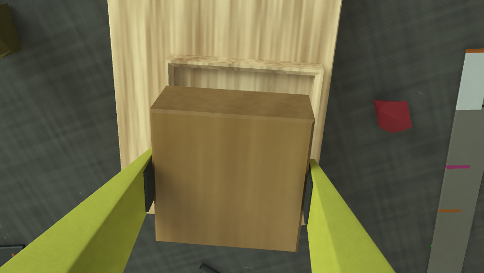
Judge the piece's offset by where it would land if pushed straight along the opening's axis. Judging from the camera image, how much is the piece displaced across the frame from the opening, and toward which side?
1.5 mm toward the left
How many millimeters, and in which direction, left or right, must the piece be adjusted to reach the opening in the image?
1.5 mm, right
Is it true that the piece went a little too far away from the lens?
No
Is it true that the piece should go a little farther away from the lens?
Yes
